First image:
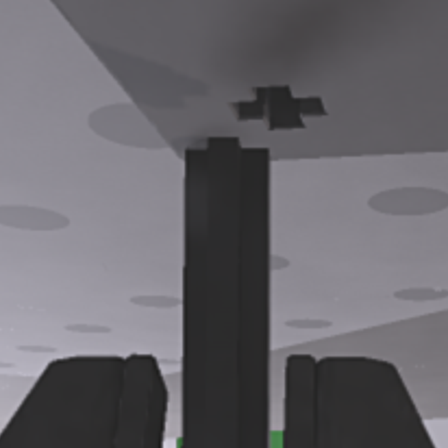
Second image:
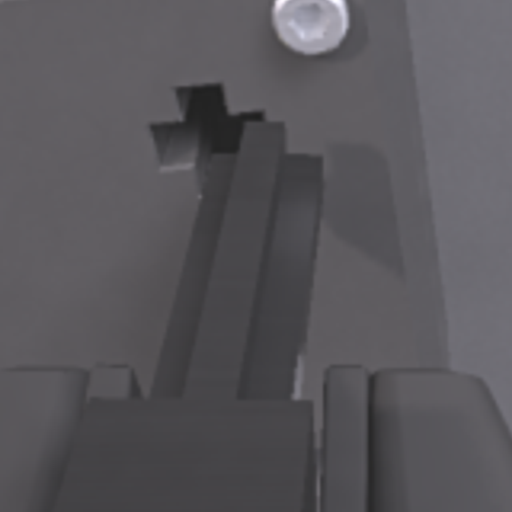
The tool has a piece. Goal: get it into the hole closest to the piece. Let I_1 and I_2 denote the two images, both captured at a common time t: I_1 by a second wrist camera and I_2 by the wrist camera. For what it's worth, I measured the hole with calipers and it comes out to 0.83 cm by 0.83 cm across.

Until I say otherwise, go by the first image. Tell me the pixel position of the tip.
(228, 154)
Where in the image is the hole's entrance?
(278, 109)
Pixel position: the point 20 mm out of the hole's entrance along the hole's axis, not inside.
(275, 321)
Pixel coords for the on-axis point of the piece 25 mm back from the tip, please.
(227, 424)
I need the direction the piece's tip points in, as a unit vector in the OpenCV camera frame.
[-0.01, -0.99, 0.12]
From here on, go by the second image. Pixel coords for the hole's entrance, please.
(210, 141)
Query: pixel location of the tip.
(269, 171)
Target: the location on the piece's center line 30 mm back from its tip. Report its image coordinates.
(214, 464)
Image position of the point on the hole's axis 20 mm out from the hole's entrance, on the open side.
(172, 300)
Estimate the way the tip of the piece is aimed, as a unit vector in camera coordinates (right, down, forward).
[0.02, -0.65, 0.76]
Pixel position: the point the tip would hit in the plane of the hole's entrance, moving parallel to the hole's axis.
(273, 141)
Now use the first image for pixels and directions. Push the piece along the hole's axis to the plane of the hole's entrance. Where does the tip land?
(229, 109)
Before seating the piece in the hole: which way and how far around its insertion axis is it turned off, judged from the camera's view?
clockwise 8°
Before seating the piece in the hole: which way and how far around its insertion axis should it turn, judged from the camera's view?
counterclockwise 8°
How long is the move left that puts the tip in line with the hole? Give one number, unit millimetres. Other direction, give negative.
-5
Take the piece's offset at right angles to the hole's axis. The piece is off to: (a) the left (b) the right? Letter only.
a
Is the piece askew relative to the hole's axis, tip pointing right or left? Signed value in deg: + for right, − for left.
-1
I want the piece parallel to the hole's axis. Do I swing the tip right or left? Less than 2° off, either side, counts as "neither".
neither
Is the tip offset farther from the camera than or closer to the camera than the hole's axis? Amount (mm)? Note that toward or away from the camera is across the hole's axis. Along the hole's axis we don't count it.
0 mm
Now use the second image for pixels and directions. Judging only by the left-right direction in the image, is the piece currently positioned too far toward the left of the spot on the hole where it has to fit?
No
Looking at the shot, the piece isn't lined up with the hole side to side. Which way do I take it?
Left
